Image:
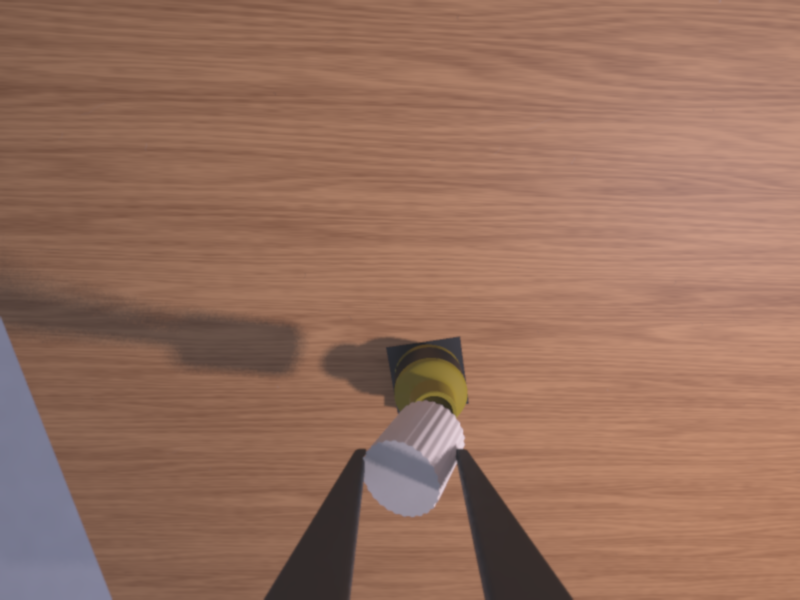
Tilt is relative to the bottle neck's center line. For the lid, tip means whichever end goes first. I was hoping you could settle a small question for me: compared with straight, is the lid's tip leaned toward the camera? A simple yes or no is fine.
No

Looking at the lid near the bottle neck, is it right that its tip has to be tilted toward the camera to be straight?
Yes

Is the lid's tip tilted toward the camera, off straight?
No.

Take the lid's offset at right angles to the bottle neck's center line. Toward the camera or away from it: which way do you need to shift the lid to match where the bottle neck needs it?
Away

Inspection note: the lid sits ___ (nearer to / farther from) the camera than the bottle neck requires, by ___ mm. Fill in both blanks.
Nearer to, 3 mm

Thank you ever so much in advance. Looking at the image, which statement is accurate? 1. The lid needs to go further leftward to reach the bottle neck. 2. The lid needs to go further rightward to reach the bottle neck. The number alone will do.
2

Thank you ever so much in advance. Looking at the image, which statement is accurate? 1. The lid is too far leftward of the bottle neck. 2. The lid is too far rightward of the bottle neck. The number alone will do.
1

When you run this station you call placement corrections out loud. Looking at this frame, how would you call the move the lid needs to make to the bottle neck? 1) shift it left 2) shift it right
2

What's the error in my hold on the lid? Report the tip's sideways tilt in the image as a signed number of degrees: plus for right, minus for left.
23°

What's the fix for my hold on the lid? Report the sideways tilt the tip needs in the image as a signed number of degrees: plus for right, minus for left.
-23°
